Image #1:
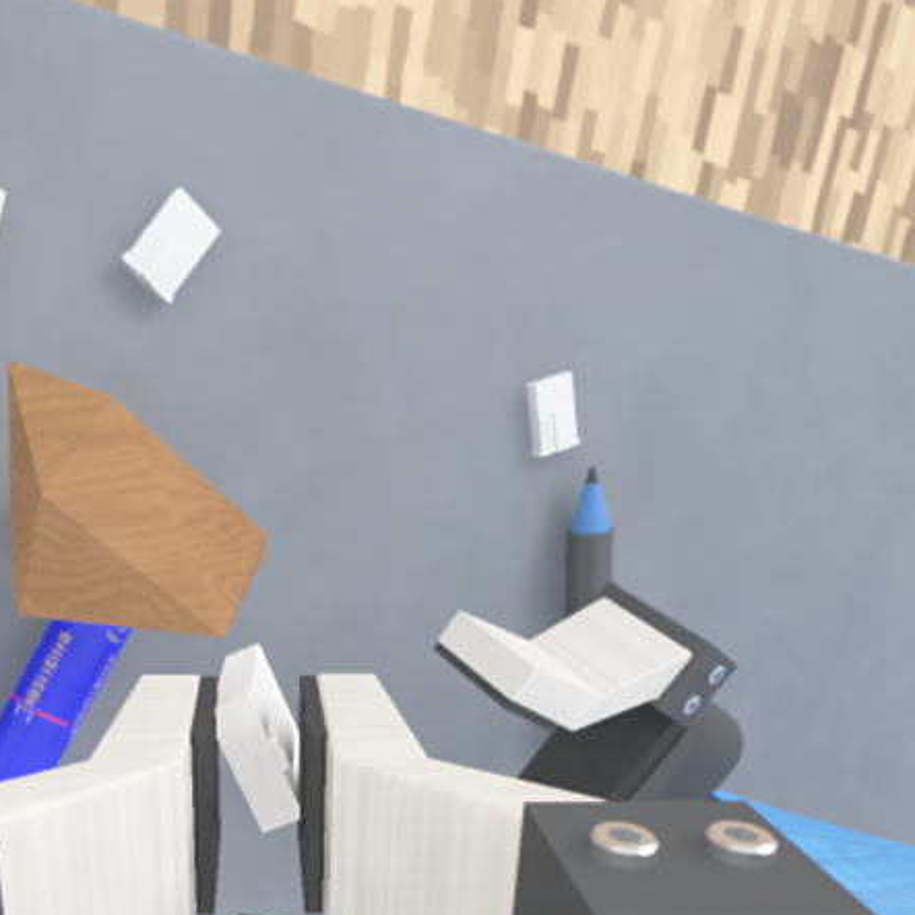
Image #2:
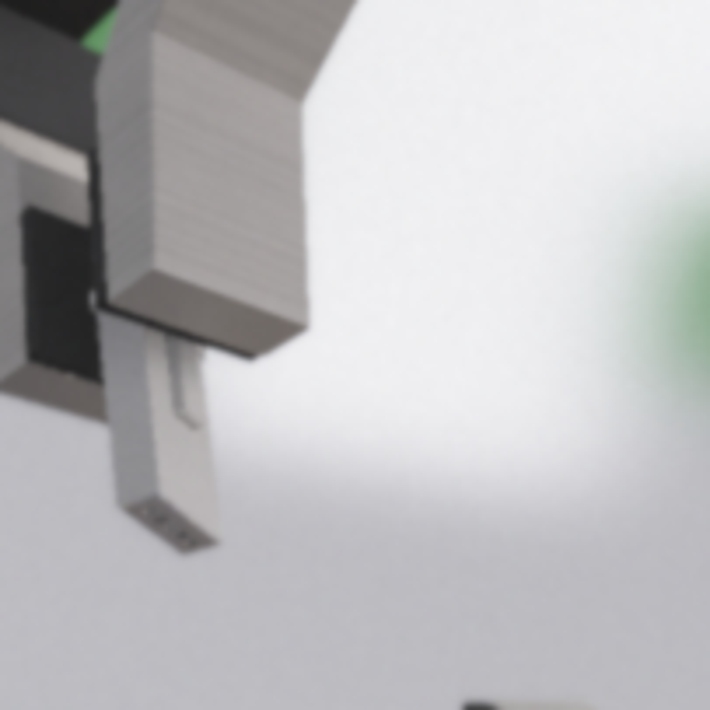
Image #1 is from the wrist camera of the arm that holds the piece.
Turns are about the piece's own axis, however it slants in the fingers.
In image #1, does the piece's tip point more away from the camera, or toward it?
Away
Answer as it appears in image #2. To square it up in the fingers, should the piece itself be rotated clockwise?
No
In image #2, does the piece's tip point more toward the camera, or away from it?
Toward
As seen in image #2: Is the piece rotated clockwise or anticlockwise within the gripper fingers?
Clockwise
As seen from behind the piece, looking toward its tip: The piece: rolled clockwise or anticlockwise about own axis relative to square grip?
Anticlockwise
